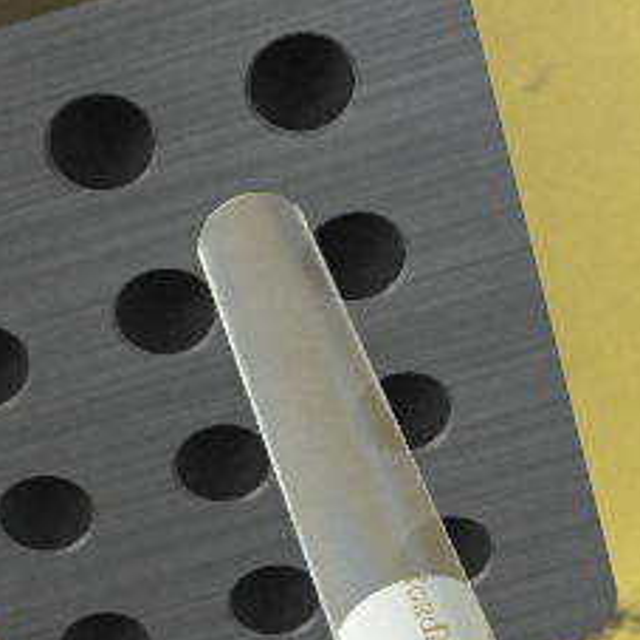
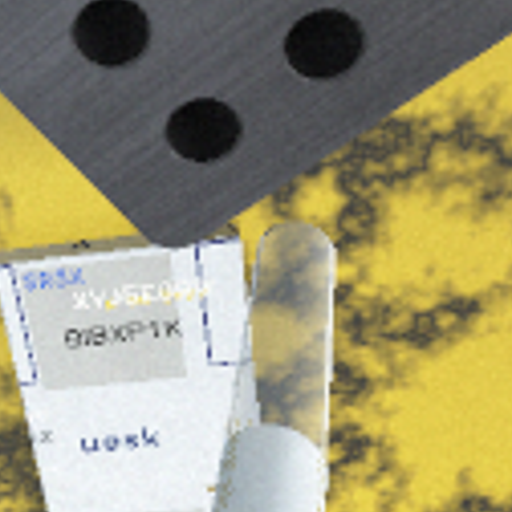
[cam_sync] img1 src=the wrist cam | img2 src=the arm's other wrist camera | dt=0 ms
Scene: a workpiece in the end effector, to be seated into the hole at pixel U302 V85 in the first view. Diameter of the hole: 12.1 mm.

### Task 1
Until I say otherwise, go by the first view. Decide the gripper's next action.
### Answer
Tilt the workpiece's back end 9 deg to the left and 12 deg toward the viewer, pivoting on its tip. Shift the workpiece 7.8 mm to the right and 3.2 mm away from the viewer. Then push it straight in.
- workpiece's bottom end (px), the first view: (250, 232)
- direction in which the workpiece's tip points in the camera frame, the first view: [-0.25, -0.57, 0.78]
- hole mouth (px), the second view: (203, 132)
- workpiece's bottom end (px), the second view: (296, 251)
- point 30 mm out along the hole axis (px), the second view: (227, 234)
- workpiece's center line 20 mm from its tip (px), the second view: (287, 333)
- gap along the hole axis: 36.3 mm
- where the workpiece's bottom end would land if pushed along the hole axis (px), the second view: (254, 123)
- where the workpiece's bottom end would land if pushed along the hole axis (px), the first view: (229, 72)
